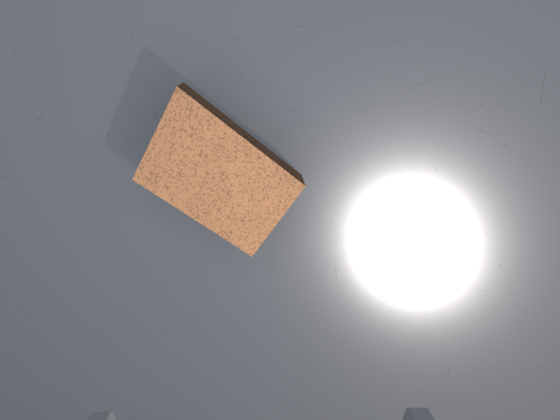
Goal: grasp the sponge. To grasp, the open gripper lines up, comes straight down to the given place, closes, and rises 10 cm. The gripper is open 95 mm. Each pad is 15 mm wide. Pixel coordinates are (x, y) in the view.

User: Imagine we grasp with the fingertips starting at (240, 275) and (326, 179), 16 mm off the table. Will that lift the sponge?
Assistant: No.
